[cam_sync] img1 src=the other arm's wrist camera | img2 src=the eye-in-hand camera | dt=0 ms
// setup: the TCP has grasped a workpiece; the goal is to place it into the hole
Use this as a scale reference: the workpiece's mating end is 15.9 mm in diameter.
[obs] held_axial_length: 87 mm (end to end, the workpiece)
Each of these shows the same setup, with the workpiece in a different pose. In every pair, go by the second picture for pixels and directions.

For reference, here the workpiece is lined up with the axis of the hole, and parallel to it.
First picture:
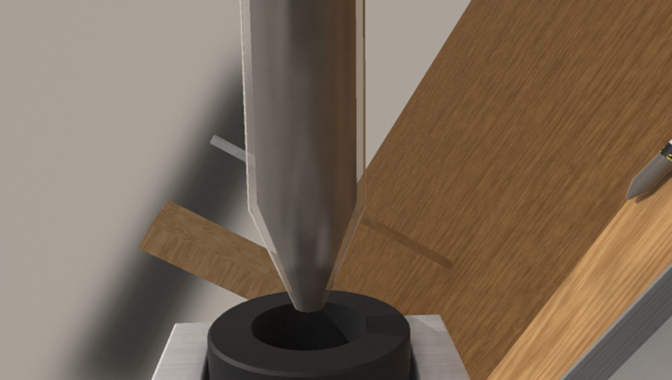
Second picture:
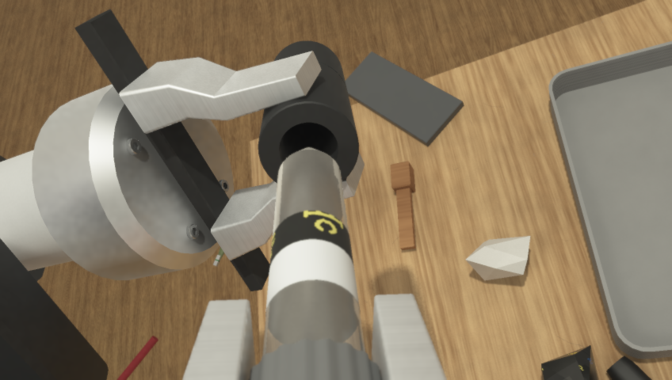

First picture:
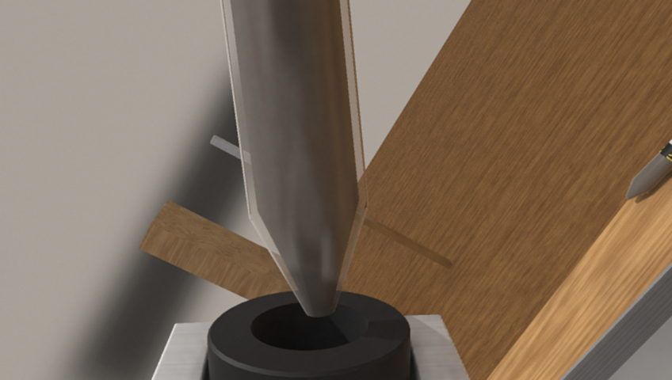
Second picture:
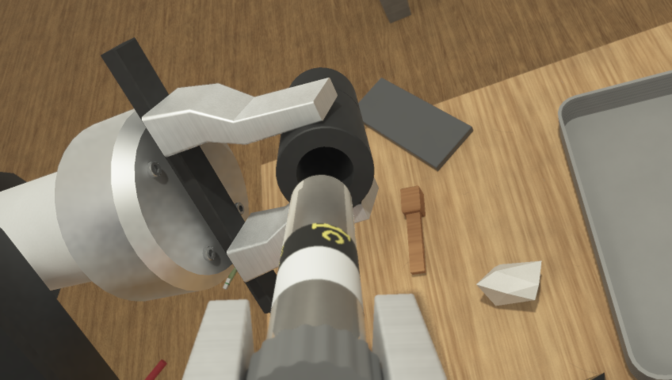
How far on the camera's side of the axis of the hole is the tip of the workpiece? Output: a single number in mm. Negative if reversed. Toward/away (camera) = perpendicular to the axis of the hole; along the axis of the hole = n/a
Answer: -2.1
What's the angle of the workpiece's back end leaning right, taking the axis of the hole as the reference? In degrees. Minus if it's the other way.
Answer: -1
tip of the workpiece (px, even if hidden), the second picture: [322, 184]
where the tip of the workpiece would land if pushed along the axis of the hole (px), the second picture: [321, 180]
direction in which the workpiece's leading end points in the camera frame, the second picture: [-0.01, -0.37, 0.93]

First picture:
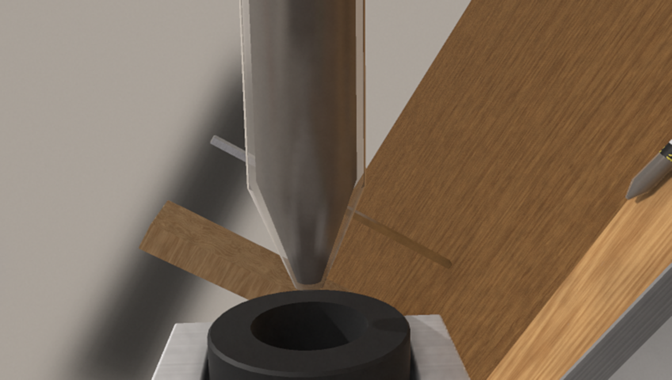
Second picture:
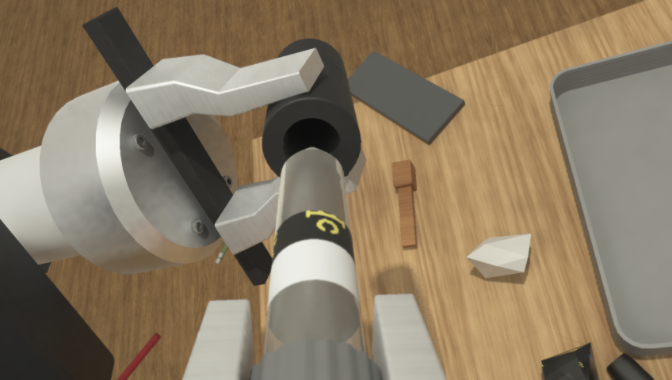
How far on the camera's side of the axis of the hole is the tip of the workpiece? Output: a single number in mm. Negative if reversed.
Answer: -0.1
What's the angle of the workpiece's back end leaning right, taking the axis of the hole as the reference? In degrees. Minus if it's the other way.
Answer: 0
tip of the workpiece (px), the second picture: [312, 153]
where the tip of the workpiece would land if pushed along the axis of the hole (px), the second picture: [311, 145]
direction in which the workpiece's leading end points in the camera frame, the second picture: [-0.04, -0.49, 0.87]

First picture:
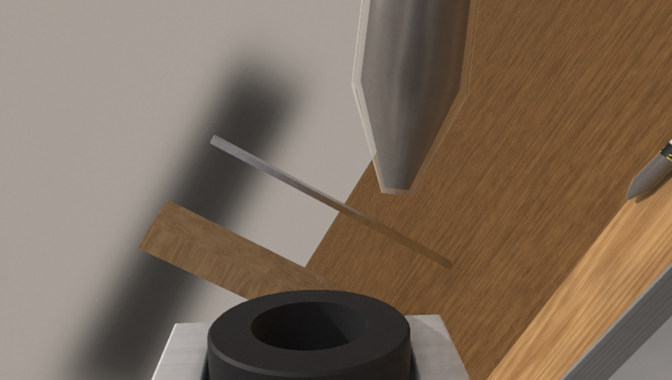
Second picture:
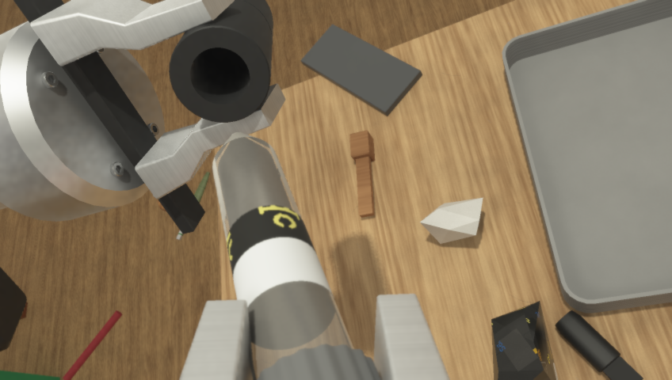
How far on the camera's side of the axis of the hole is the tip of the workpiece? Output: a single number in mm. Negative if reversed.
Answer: -9.0
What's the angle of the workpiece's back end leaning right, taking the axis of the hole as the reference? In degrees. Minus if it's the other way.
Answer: +12
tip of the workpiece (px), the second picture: [237, 138]
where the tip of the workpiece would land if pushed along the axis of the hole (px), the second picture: [242, 113]
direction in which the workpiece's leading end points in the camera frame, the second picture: [-0.28, -0.54, 0.79]
